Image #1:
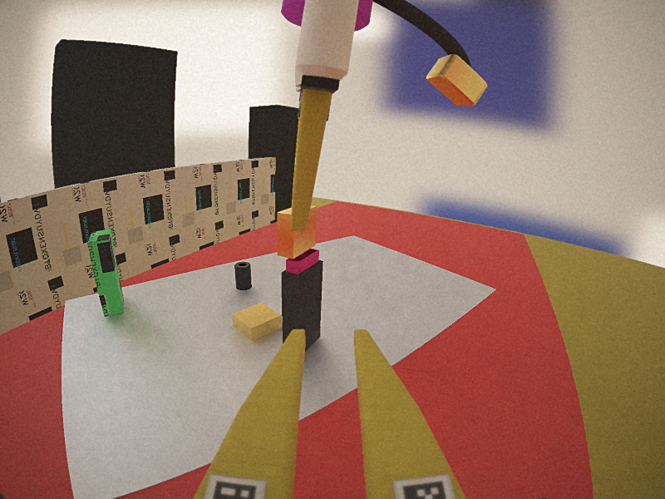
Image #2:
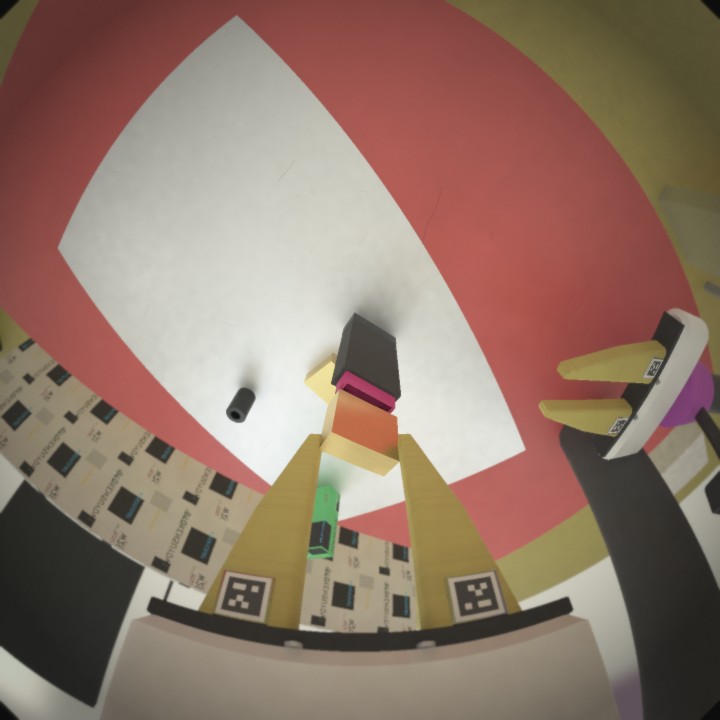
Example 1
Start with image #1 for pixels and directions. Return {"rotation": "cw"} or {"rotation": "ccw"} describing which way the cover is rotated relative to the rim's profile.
{"rotation": "ccw"}
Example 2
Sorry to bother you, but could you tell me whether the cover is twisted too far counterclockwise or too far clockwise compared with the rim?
Counterclockwise
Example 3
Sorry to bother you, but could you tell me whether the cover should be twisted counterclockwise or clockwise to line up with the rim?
Clockwise
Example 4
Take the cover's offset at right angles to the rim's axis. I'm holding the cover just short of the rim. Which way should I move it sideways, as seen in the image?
Right.
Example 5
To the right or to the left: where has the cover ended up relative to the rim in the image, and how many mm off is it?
To the left, 4.8 mm
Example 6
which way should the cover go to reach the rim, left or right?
right
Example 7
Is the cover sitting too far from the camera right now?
Yes
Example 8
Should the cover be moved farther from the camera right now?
No
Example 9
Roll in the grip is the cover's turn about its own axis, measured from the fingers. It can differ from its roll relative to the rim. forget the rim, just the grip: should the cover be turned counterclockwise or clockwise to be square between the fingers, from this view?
counterclockwise
